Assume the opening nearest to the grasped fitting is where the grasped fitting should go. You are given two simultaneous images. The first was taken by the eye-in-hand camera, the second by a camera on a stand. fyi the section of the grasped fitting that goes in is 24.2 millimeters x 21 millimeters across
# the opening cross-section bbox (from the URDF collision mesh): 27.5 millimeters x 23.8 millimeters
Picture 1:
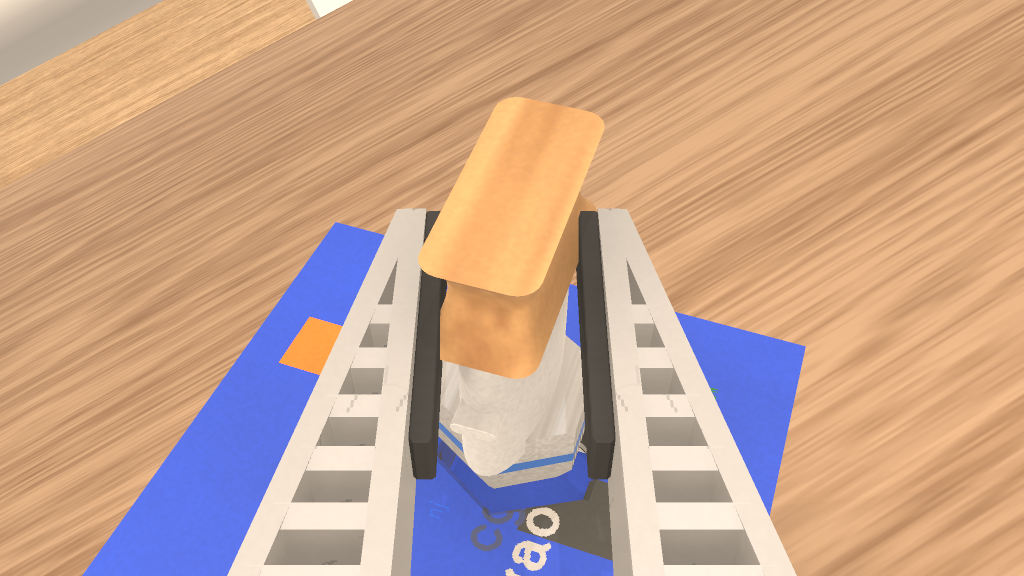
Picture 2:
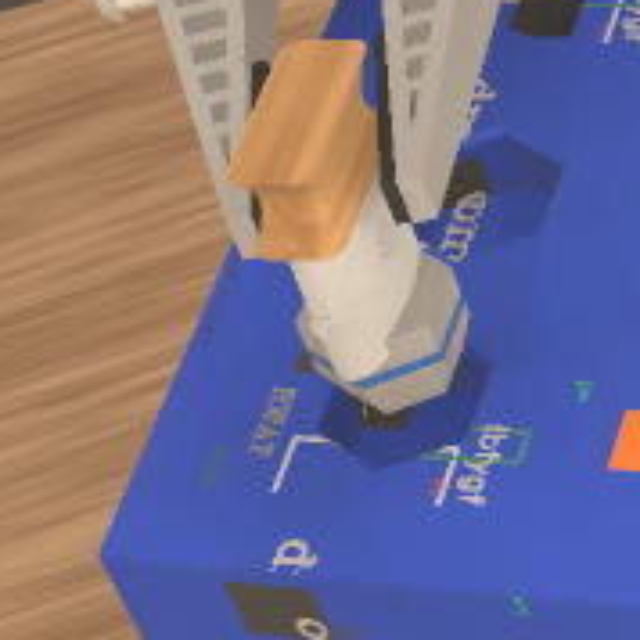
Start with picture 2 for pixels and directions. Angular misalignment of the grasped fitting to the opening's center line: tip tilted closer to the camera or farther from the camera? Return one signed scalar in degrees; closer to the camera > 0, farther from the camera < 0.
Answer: +3

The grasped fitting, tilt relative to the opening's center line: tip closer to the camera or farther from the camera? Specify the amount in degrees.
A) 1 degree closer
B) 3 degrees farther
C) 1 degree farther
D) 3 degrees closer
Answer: D

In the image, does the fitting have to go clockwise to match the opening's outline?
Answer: Yes.

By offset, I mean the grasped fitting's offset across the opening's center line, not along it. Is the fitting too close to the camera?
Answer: No.

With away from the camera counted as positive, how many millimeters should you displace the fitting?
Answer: -2 mm

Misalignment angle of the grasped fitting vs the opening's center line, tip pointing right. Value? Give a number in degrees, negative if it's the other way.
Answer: -1

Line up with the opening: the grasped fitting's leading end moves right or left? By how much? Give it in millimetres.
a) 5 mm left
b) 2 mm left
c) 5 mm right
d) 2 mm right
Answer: b

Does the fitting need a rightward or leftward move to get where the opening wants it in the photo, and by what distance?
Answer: Leftward, 2 mm

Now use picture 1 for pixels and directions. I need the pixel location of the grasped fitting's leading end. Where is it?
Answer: [514, 436]

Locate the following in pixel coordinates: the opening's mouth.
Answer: [522, 437]

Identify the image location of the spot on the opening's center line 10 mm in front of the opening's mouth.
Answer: [524, 397]

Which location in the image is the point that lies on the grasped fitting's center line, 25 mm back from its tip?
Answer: [515, 334]

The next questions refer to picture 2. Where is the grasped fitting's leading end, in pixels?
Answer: [403, 368]

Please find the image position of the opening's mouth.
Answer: [401, 395]

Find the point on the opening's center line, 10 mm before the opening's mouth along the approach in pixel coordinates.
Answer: [381, 350]

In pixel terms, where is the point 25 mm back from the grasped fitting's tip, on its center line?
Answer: [352, 247]

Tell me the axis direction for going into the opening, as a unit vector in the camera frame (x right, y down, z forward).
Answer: [0.40, 0.75, 0.52]

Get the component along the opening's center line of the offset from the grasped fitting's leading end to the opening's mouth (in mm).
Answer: 3

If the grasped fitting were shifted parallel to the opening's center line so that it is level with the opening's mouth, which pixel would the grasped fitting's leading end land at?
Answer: [410, 382]

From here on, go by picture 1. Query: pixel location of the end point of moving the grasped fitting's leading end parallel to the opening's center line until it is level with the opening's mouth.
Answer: [513, 448]

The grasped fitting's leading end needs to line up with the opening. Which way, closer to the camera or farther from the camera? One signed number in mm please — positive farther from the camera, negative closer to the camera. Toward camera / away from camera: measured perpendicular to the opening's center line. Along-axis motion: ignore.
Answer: +2

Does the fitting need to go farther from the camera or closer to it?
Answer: Farther from the camera, by 2 mm.
